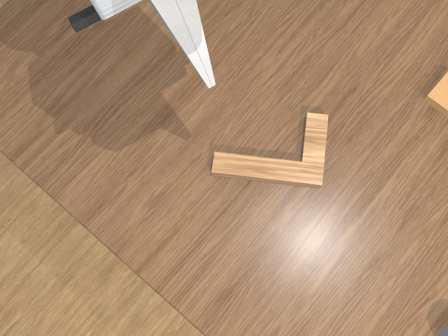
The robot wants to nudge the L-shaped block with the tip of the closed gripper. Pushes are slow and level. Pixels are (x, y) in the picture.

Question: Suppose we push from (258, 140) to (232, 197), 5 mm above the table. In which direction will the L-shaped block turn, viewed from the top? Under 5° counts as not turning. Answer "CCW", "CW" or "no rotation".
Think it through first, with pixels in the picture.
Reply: In the picture, it goes mostly down.
The center of mass is at (283, 160).
The push's line passes left of the center of mass.
Pushing down, left of the center of mass, turns it counterclockwise.
Answer: CCW
